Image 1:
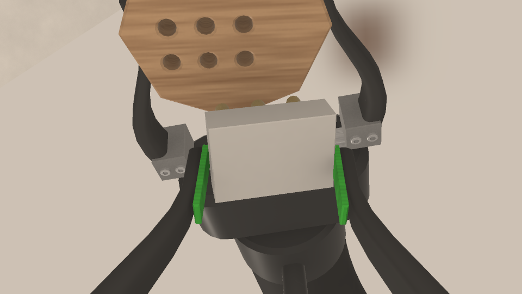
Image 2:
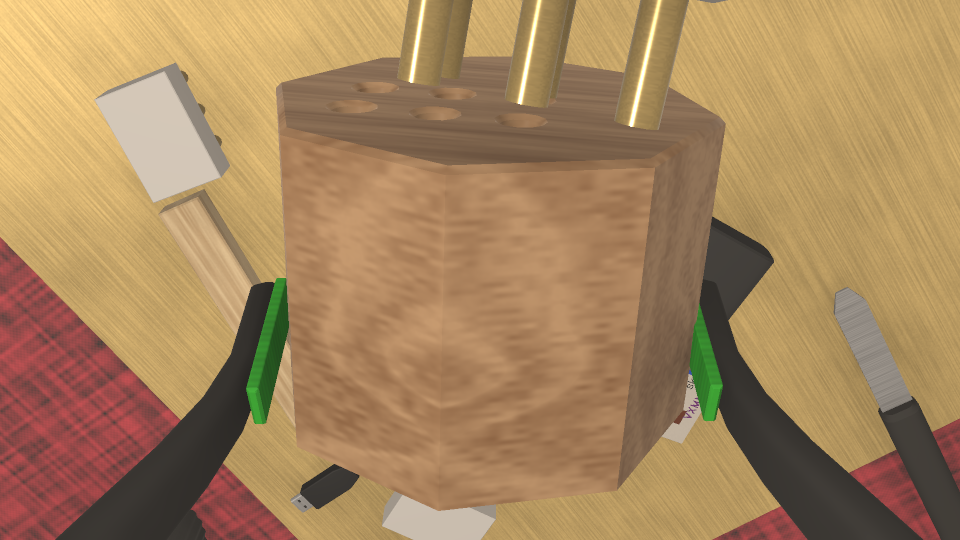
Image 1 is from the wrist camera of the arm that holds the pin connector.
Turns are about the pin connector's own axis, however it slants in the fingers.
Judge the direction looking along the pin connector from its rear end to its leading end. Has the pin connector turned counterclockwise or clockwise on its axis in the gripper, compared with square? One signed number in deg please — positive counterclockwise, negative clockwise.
+2

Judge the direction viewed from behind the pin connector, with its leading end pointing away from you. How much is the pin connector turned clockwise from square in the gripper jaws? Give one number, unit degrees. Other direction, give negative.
-2

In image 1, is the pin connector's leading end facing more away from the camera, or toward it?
Away
